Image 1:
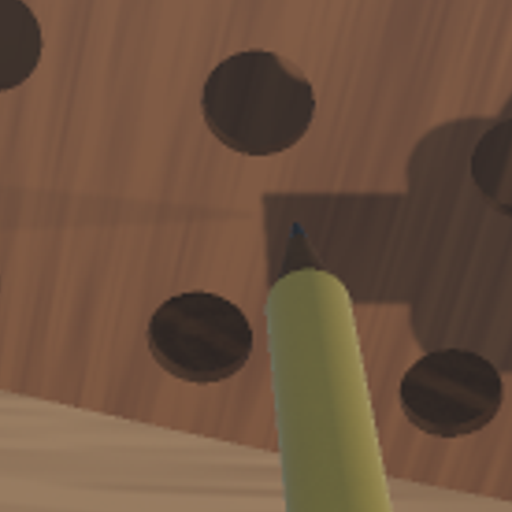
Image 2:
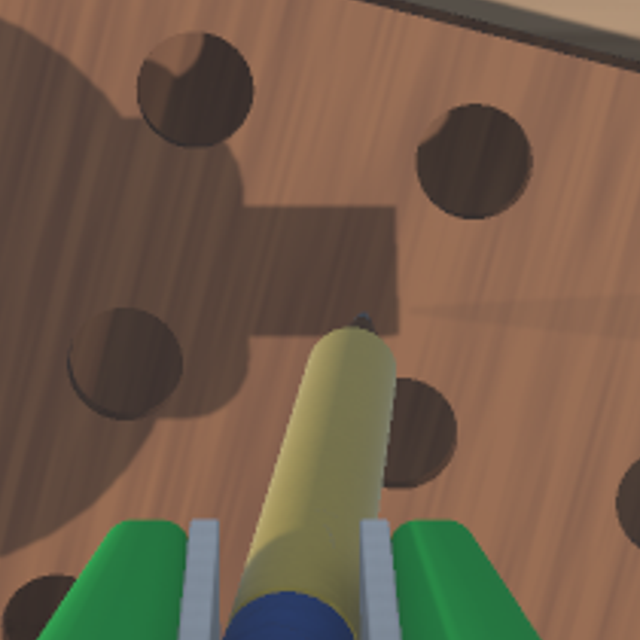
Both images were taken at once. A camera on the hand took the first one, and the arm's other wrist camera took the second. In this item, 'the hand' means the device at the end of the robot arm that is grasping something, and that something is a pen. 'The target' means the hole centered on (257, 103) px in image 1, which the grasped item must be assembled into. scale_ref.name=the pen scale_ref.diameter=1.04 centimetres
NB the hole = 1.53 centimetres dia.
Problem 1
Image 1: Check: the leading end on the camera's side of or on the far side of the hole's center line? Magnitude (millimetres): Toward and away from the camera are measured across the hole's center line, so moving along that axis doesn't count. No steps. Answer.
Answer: far side, 16 mm
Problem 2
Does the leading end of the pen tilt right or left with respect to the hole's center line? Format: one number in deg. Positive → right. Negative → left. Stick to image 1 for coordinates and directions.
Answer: -5
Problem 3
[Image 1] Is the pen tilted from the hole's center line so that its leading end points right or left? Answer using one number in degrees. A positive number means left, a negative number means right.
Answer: 5
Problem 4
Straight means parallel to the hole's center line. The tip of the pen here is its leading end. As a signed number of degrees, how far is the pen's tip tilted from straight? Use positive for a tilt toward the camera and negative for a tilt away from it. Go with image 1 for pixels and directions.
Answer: -3°
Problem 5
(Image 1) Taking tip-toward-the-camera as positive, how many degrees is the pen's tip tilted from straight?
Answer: -3 degrees
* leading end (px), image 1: (296, 226)
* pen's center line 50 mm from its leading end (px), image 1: (324, 414)
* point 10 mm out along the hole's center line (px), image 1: (253, 133)
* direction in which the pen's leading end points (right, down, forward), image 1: [-0.10, -0.38, 0.92]
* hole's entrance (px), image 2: (400, 433)
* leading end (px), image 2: (364, 315)
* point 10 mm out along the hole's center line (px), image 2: (405, 457)
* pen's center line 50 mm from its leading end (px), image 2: (335, 445)
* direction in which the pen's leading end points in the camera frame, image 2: [0.10, -0.14, 0.99]
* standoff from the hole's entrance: 3 mm
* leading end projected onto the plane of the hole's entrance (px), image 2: (363, 310)
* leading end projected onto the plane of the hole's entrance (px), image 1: (297, 215)
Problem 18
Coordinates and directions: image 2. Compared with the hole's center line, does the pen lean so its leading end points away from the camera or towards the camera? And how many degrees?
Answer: towards, 1 degree
